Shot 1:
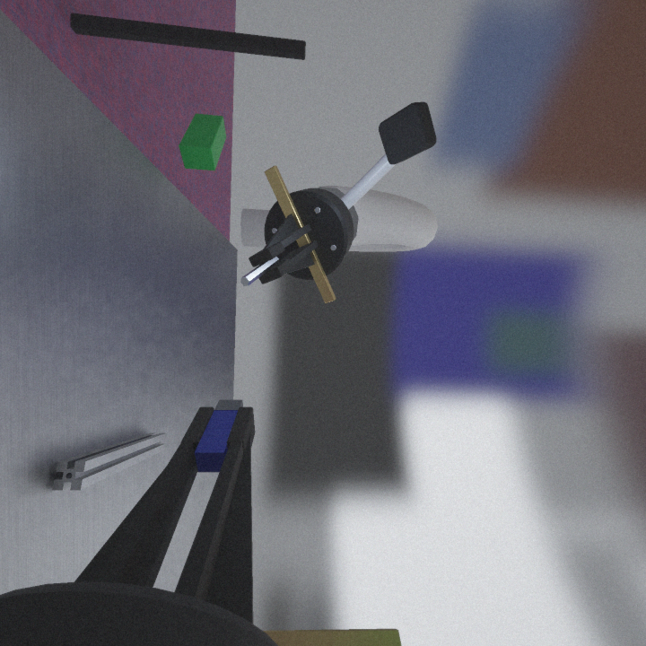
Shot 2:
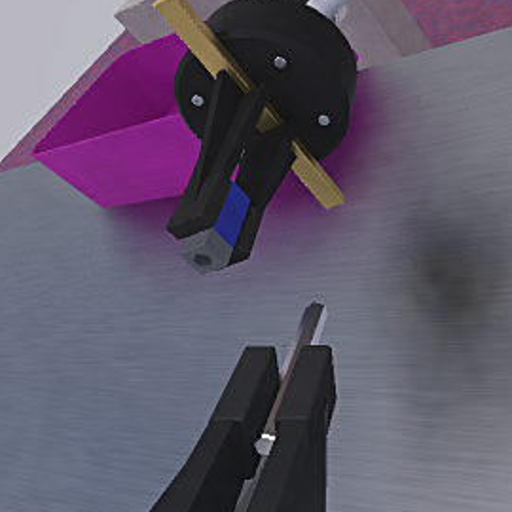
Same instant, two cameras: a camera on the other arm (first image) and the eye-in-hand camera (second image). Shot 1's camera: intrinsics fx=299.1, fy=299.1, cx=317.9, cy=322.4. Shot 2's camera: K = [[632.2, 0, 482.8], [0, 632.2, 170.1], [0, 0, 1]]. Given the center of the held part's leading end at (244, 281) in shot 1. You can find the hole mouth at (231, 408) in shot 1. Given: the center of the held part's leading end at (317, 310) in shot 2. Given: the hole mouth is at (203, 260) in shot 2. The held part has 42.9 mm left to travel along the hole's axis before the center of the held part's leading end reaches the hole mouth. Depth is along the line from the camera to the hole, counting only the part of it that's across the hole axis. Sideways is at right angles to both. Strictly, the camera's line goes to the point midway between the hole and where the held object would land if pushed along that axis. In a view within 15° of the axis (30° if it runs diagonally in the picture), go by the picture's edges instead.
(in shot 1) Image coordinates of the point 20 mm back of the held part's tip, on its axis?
(259, 271)
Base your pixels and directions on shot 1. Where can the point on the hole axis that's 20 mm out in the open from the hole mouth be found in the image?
(240, 385)
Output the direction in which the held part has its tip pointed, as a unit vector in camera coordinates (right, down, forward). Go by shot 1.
[-0.25, 0.46, -0.85]
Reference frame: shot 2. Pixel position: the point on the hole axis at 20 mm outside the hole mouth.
(184, 306)
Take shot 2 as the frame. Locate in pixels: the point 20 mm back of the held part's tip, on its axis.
(299, 359)
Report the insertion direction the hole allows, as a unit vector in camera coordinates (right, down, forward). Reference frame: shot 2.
[-0.04, -0.63, 0.77]
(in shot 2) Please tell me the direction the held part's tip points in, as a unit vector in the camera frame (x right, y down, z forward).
[-0.03, -0.38, 0.92]
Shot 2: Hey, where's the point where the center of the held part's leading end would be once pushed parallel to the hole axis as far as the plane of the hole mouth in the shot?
(338, 204)
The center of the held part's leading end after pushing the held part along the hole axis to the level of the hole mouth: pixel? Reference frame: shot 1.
(224, 306)
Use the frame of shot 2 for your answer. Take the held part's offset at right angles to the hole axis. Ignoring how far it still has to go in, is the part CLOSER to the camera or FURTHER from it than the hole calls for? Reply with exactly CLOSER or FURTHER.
CLOSER
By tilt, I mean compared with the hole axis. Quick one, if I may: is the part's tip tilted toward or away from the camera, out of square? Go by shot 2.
Away
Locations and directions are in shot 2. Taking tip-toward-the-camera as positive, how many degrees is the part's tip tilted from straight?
-15 degrees
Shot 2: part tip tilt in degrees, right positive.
7
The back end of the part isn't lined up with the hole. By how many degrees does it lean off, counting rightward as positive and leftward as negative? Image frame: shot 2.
-7°
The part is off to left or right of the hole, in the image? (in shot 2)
Right
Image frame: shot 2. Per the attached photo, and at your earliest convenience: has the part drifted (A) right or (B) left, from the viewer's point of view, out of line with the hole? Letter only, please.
A
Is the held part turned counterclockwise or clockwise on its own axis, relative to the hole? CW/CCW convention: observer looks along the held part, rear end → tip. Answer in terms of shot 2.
Clockwise
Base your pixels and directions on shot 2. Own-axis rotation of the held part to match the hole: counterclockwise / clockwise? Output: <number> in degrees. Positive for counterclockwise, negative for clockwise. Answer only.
13
